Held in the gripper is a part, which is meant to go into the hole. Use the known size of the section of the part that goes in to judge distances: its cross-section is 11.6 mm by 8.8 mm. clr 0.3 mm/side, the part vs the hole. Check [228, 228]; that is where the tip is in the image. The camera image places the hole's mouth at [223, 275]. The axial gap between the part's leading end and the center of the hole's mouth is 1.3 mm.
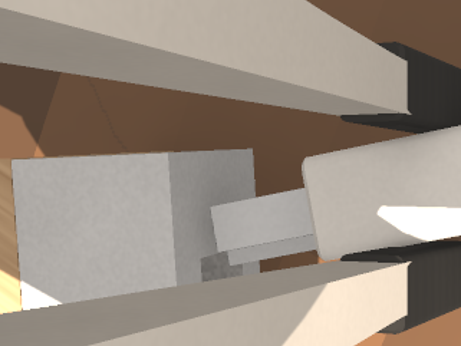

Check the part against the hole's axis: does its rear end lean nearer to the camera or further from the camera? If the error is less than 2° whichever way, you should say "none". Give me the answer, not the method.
Further
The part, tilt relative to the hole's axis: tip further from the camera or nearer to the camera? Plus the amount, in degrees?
7° nearer
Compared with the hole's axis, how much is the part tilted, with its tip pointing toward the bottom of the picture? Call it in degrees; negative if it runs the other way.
10
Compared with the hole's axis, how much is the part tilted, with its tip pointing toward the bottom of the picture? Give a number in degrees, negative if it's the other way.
10
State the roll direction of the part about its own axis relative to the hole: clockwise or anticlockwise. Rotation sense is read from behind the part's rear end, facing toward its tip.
Clockwise
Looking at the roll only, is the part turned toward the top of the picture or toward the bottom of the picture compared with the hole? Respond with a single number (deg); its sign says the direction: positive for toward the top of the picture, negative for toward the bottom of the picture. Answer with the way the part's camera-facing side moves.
5
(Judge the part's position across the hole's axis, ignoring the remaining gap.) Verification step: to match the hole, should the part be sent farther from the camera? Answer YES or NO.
YES
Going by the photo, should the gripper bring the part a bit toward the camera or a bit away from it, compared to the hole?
A bit away from the camera, 1.1 mm.
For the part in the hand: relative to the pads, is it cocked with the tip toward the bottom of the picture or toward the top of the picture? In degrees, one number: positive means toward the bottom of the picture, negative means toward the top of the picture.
11
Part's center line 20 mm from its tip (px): [356, 203]
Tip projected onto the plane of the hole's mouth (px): [220, 229]
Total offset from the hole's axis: 7.1 mm
